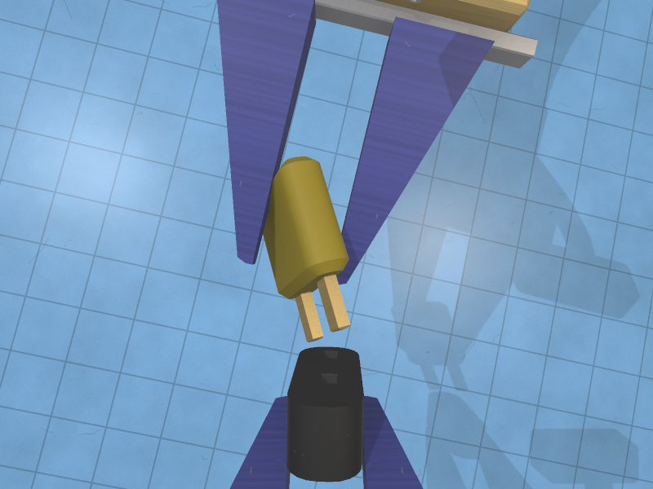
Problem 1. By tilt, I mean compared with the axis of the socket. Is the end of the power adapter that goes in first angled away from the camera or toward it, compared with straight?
toward
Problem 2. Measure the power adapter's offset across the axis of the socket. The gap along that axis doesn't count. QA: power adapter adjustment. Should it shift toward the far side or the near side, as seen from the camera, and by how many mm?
Near side, 6.6 mm
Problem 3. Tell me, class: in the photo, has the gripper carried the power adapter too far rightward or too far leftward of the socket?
It has carried it too far leftward.
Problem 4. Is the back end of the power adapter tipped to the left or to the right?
left
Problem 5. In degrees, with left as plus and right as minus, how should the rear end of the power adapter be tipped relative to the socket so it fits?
-17°
